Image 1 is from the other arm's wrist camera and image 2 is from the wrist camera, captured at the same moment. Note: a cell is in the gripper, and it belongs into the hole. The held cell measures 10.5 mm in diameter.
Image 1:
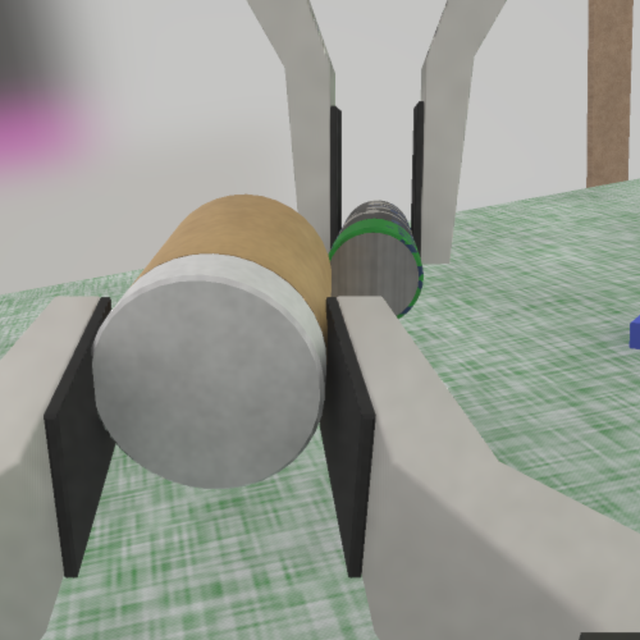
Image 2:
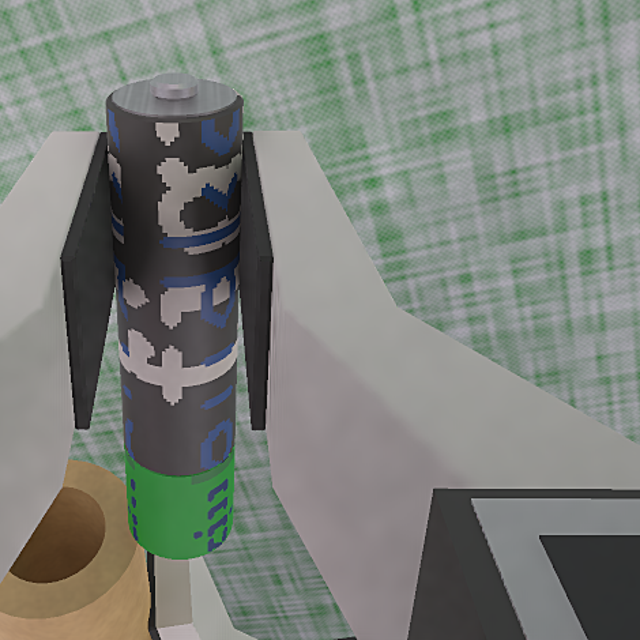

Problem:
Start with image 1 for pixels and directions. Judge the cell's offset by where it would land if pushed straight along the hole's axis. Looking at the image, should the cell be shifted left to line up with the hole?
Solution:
Yes
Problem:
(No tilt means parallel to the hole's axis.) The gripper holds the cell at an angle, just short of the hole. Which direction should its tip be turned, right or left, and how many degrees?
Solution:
Right, 4 degrees
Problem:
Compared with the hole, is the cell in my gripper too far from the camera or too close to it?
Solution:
It's too close to the camera.
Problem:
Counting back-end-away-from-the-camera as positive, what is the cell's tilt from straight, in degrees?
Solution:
9 degrees
